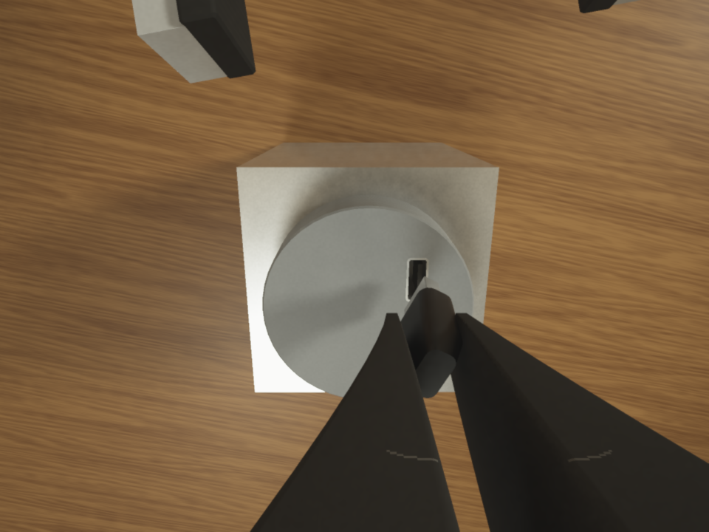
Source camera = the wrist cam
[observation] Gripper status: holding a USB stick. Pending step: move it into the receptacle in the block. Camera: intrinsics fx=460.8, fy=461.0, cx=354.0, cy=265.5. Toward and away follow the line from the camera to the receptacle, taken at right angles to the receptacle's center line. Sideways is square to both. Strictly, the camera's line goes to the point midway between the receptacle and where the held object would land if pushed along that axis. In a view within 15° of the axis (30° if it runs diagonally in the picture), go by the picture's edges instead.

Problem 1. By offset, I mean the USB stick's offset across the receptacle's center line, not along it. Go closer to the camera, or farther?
Closer.
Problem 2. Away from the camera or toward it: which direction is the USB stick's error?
Away from the camera.
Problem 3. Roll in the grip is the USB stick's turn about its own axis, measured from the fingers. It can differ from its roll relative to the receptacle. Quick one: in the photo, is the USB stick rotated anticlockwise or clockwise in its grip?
It's rotated clockwise in its grip.
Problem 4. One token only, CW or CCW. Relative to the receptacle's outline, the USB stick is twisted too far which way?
CW
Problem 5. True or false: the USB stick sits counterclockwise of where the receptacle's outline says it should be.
False.
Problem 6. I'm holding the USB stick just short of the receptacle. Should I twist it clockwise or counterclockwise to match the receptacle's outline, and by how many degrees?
Counterclockwise, 25.9 degrees.
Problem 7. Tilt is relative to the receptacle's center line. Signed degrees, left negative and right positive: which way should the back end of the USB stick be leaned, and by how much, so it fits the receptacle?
+4.9°
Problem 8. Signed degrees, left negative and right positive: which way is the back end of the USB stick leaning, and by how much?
-4.9°
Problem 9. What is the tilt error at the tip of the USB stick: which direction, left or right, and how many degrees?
Right, 4.9°
